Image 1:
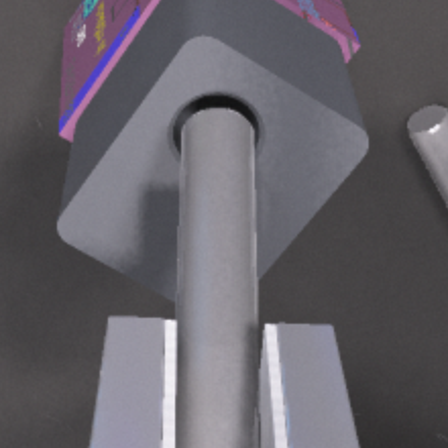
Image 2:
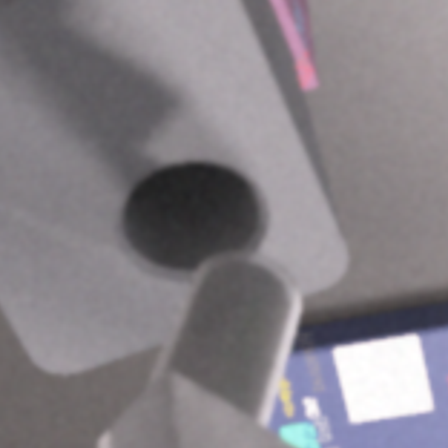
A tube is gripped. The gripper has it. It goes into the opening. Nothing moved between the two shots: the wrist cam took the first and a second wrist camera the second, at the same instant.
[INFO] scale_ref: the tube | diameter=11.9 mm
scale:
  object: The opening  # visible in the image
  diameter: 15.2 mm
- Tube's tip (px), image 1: [217, 129]
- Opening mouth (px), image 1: [216, 136]
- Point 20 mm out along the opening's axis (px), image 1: [219, 194]
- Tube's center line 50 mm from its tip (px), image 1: [216, 403]
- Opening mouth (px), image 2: [191, 222]
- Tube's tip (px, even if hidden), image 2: [245, 296]
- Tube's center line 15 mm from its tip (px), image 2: [221, 363]
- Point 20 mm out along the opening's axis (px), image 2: [212, 344]
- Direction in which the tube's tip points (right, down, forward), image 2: [0.27, -0.37, 0.89]
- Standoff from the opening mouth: 9.0 mm
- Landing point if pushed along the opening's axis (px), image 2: [235, 243]
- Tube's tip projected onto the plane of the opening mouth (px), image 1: [216, 105]
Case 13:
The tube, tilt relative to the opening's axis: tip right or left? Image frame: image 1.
Right
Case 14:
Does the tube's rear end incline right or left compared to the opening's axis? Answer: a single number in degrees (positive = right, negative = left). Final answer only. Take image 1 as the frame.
-2
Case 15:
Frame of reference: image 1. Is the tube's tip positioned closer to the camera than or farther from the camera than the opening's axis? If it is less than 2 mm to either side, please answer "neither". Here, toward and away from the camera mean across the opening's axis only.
Closer
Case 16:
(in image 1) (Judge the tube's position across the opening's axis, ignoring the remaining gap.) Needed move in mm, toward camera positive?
-5.9 mm
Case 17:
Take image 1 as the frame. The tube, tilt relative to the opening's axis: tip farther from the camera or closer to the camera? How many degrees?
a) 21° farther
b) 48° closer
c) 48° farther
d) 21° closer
d
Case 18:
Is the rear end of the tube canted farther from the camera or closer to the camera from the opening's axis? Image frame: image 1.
Farther
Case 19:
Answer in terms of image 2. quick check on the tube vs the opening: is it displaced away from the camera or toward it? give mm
away from the camera, 4.1 mm
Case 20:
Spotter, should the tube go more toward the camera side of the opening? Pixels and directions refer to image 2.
Yes
